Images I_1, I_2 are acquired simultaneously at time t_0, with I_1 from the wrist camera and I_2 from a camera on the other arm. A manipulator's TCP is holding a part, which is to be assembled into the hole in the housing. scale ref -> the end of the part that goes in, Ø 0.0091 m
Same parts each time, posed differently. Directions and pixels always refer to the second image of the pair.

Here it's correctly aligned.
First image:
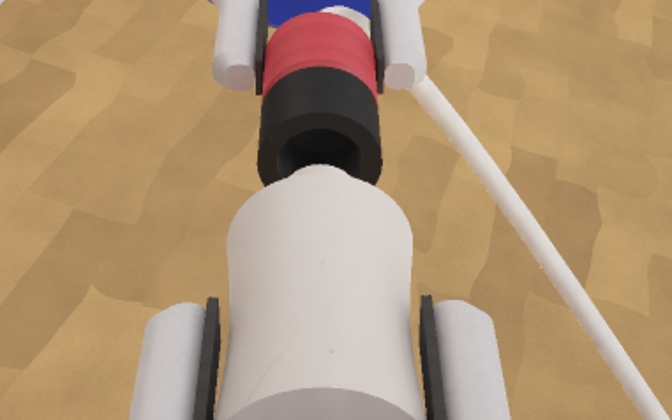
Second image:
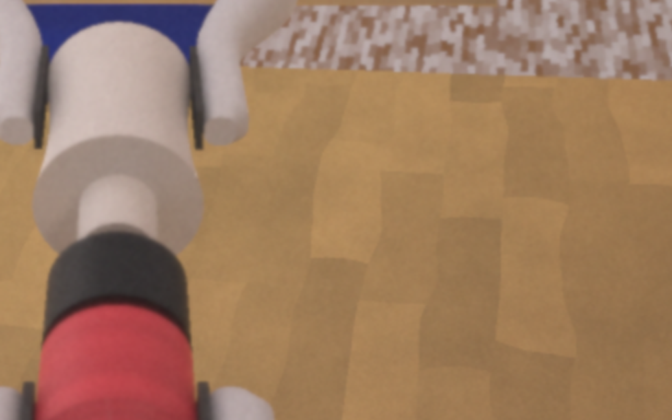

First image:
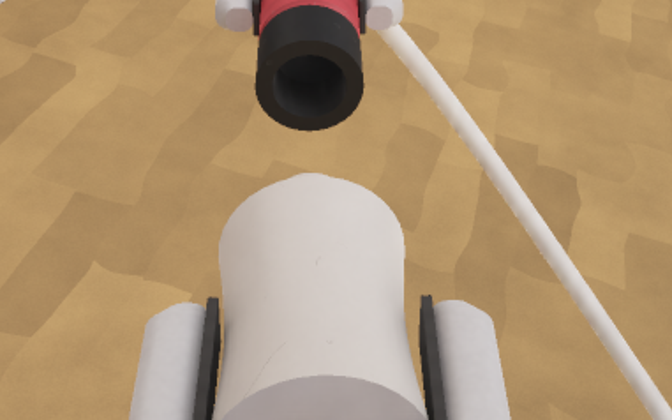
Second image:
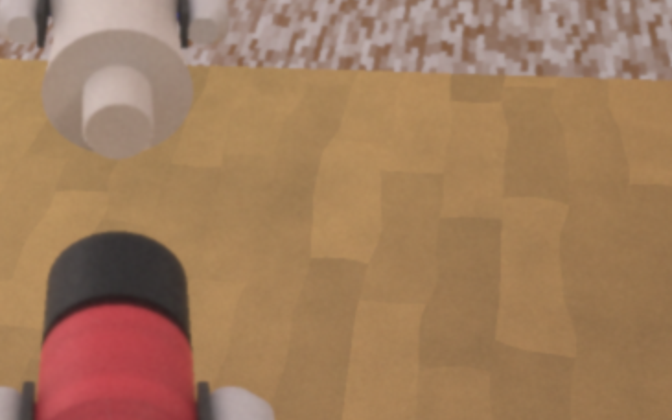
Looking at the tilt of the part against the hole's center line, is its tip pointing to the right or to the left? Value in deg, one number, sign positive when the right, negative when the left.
2

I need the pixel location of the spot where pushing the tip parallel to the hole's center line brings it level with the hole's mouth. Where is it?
[117, 272]

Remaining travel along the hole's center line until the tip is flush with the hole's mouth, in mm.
26.5 mm

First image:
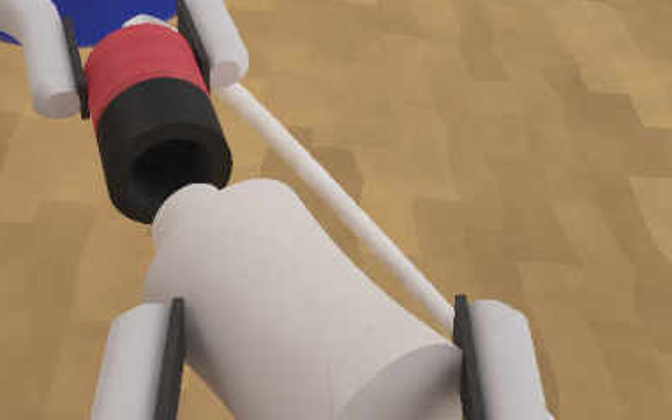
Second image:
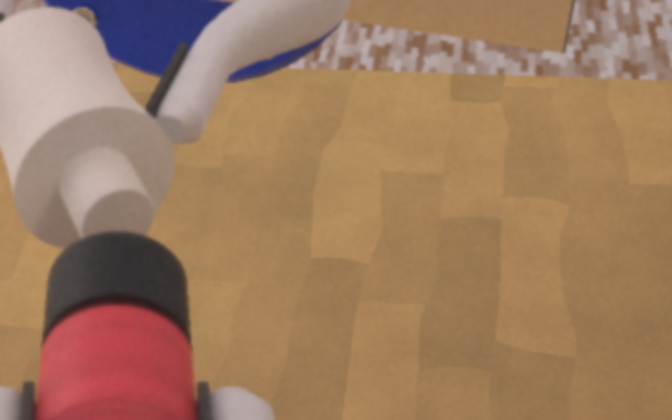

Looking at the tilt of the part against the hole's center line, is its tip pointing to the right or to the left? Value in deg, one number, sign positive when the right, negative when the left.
19

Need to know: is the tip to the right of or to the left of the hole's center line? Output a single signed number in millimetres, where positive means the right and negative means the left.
0.0

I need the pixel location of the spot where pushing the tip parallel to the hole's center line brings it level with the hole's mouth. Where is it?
[117, 276]

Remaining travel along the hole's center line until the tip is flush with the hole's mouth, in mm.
9.2 mm

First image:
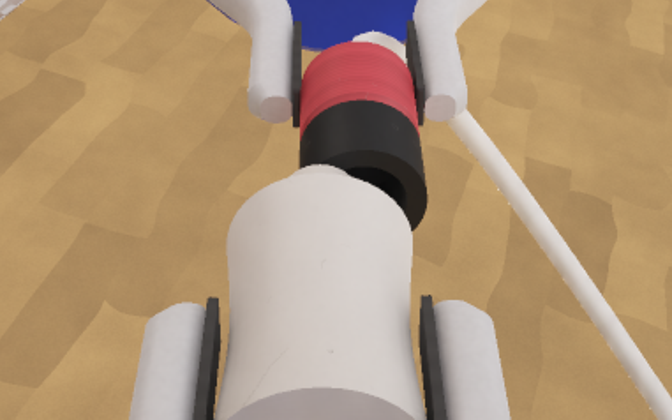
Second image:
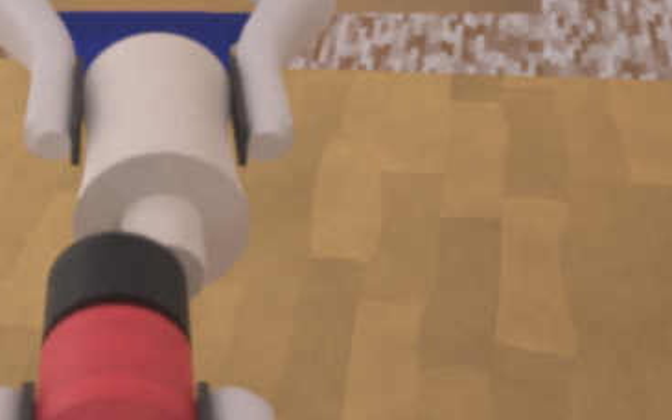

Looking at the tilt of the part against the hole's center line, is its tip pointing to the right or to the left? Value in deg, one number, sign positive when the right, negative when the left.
0

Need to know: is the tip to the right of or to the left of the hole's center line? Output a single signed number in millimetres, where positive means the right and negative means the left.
5.1

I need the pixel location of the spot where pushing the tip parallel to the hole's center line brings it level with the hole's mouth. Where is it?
[164, 278]

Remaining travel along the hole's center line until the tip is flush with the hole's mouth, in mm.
0.2 mm

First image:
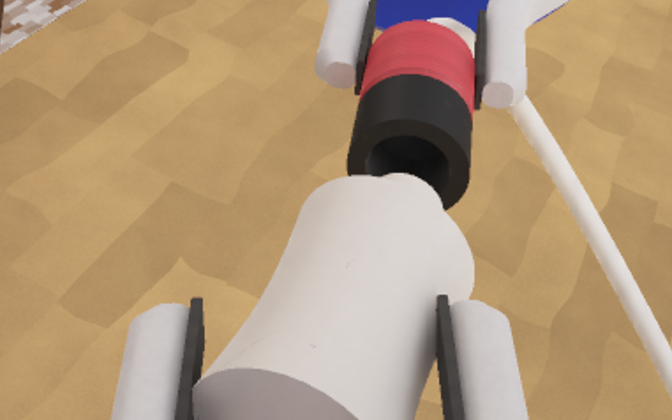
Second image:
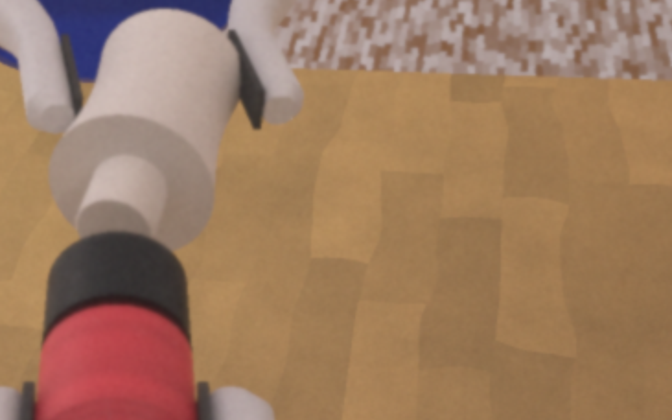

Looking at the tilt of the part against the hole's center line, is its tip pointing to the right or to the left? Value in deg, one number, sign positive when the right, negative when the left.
-13

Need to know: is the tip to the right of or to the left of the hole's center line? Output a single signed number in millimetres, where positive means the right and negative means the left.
-0.4

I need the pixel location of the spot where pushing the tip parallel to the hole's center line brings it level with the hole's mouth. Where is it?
[113, 277]

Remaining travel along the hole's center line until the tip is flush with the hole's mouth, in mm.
7.7 mm

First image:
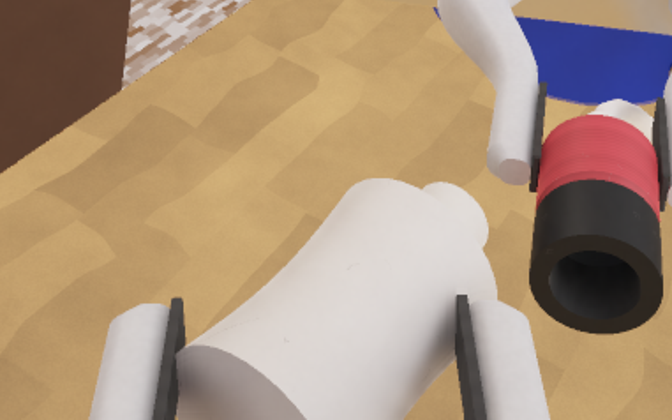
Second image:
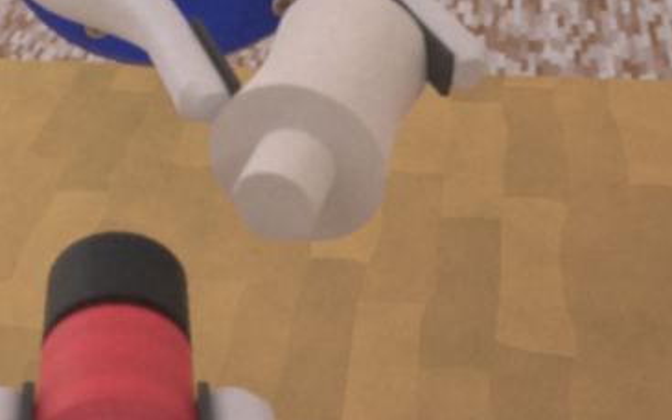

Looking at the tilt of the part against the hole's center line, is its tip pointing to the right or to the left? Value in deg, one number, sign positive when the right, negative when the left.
-23

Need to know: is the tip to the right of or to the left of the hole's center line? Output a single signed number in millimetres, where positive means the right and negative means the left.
17.3

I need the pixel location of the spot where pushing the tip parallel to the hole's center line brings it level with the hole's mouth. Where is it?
[275, 220]

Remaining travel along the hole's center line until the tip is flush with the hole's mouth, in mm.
2.2 mm
